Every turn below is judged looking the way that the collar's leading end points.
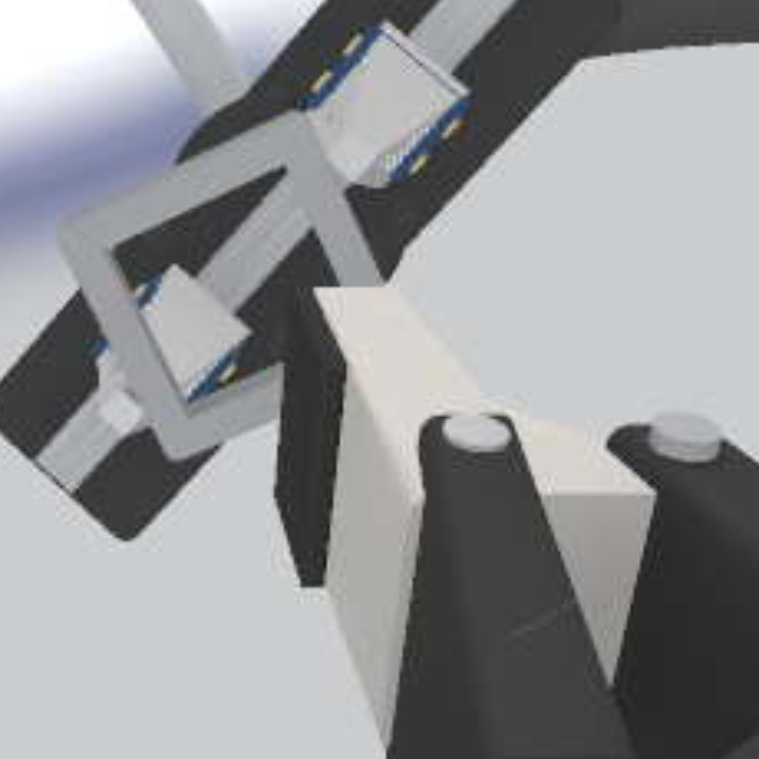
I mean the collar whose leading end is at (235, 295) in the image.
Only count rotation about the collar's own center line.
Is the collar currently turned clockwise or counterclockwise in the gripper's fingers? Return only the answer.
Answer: counterclockwise
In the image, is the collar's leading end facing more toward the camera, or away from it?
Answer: toward
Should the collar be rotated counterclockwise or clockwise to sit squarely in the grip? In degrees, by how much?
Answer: 24 deg clockwise
